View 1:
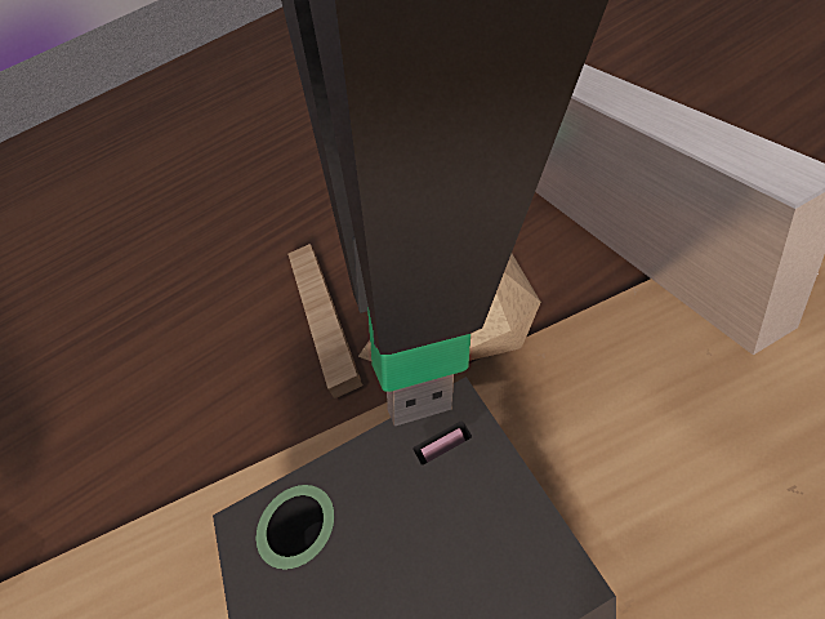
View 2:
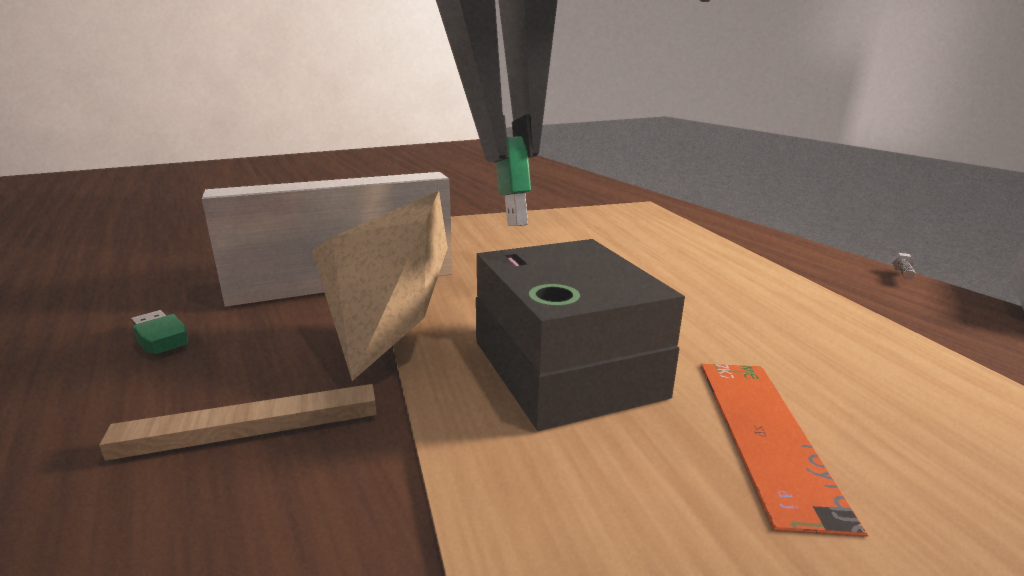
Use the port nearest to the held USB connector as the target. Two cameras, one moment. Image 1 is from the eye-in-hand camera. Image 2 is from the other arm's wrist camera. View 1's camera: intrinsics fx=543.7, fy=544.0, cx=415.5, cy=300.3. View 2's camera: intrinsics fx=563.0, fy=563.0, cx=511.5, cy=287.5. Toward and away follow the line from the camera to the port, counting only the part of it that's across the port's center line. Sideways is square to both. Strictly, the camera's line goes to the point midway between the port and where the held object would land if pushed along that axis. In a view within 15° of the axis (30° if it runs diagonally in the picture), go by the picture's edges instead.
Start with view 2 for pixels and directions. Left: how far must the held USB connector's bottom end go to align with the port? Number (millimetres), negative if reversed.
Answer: 0.5
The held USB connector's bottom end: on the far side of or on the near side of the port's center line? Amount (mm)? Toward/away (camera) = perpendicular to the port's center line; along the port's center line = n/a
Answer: 1.3 mm to the near side
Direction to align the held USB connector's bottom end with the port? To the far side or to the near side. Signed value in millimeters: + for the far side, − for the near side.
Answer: 1.3
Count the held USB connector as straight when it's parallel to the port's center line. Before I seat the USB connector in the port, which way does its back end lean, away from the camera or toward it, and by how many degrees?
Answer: Away from the camera, by 15.1 degrees.
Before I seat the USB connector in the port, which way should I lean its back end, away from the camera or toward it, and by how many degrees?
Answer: Toward the camera, by 15.1 degrees.
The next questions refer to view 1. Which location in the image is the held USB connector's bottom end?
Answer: (419, 409)
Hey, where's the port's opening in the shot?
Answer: (442, 442)
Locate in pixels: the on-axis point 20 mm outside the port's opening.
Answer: (419, 390)
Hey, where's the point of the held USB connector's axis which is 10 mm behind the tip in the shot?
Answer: (419, 374)
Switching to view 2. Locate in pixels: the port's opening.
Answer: (515, 259)
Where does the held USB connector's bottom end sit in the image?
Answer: (517, 225)
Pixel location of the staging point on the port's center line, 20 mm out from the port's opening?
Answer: (516, 210)
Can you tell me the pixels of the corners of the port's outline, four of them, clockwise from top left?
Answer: (504, 255), (515, 253), (527, 264), (515, 266)
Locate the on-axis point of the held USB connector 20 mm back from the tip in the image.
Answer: (512, 172)
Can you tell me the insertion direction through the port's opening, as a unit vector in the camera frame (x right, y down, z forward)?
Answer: [-0.01, 0.92, 0.40]
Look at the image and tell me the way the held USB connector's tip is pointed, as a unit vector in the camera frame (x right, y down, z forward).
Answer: [0.10, 0.98, 0.15]
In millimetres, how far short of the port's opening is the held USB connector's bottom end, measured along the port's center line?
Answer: 14.4 mm
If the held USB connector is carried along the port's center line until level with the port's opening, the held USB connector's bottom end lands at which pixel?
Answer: (517, 260)
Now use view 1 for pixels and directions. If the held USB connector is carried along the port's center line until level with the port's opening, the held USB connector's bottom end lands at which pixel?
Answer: (436, 445)
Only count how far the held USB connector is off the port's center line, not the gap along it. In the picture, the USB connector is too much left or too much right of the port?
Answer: Too much left
